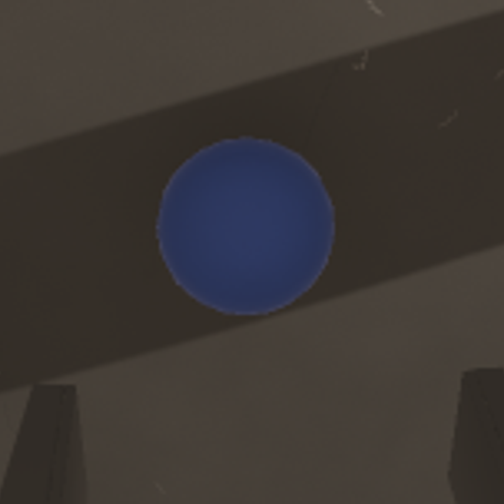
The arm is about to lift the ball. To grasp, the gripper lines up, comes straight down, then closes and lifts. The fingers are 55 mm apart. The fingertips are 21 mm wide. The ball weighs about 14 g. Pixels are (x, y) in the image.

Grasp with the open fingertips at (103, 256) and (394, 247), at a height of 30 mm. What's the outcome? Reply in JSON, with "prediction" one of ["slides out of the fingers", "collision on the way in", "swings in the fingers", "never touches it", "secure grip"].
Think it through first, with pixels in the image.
Way in: clear.
The fingers overlap it by 5 mm from their tips.
They meet a corner or a slope.
That's too steep for friction to hold.
Answer: {"prediction": "slides out of the fingers"}
